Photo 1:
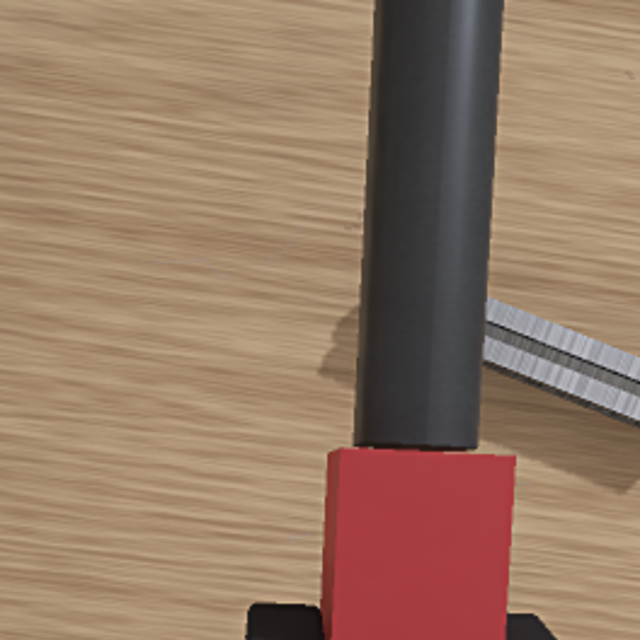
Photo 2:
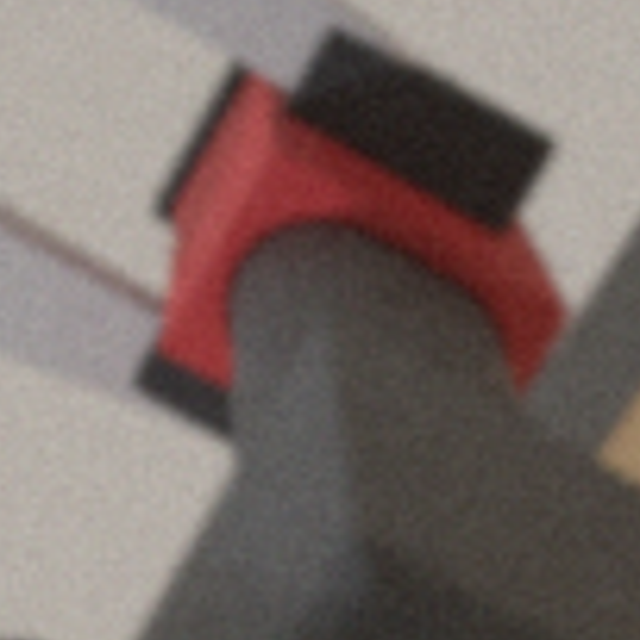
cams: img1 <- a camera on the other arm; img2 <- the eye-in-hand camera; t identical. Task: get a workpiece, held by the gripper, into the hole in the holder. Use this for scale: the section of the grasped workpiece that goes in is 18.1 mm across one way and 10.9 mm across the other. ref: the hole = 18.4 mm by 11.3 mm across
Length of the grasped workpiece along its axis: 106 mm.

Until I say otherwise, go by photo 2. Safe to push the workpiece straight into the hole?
Yes. It's lined up and straight, so push it straight in.
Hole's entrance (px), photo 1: [412, 454]
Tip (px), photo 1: [413, 447]
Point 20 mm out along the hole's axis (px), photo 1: [424, 238]
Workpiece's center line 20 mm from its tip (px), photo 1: [424, 231]
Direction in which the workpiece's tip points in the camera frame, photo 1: [-0.05, 1.00, 0.09]
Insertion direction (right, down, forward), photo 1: [-0.05, 1.00, 0.09]
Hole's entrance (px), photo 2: [366, 332]
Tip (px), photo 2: [365, 334]
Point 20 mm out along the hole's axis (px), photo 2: [380, 405]
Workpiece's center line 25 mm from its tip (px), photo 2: [384, 428]
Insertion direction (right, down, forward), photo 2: [0.00, -0.31, 0.95]
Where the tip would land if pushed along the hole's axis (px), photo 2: [365, 332]
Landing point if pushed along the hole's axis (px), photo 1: [412, 454]
